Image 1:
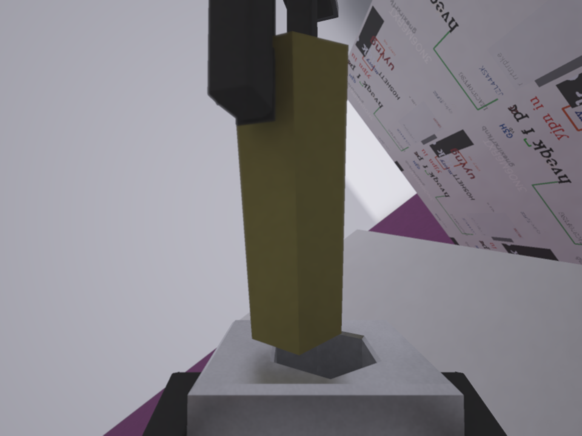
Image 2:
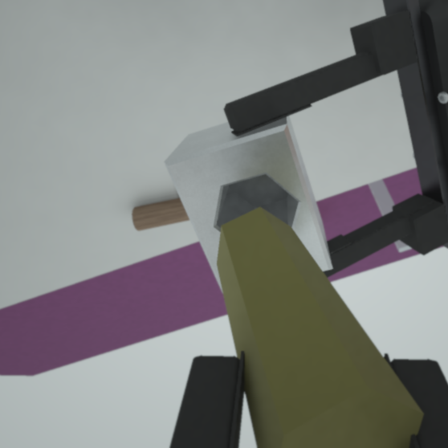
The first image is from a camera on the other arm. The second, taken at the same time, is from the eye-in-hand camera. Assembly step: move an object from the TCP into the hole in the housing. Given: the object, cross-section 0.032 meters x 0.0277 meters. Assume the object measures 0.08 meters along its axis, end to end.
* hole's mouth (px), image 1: (322, 347)
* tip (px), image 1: (295, 320)
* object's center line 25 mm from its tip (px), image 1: (293, 250)
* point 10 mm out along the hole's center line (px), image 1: (322, 315)
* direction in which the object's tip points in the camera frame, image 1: [0.03, 0.97, 0.25]
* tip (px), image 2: (254, 245)
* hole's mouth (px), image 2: (256, 214)
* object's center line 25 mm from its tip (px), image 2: (271, 282)
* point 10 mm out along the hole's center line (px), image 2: (255, 227)
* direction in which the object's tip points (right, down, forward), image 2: [-0.26, -0.26, 0.93]
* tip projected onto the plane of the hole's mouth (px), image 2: (255, 234)
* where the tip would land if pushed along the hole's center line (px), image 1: (295, 342)

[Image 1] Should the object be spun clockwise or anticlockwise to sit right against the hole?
clockwise

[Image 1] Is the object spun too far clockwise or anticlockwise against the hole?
anticlockwise

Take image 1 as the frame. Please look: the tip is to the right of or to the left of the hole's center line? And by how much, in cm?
0.88 cm left

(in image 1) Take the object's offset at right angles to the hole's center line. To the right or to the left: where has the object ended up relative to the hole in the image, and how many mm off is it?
To the left, 8.8 mm

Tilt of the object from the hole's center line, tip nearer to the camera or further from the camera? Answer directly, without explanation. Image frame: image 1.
further

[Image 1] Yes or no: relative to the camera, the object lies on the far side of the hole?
Yes

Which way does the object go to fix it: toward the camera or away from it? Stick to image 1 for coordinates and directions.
Toward the camera, 2.8 mm.

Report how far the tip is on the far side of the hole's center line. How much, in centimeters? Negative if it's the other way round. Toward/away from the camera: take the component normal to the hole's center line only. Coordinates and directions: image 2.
+0.93

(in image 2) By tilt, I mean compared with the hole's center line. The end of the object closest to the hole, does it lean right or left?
It leans left.

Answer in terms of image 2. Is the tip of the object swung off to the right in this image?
No.
